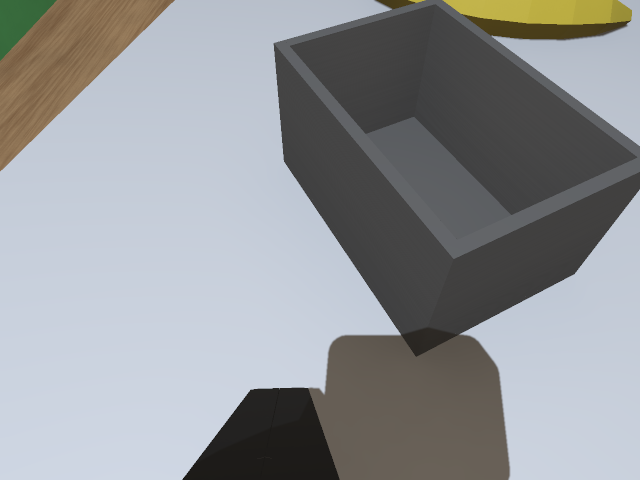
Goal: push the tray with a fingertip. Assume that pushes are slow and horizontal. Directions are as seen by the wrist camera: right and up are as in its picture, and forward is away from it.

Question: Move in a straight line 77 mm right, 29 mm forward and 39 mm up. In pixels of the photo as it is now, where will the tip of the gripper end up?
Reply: (521, 246)

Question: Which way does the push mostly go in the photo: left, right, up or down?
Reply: right

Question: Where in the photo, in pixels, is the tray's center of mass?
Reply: (425, 171)

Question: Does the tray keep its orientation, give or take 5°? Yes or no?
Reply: No
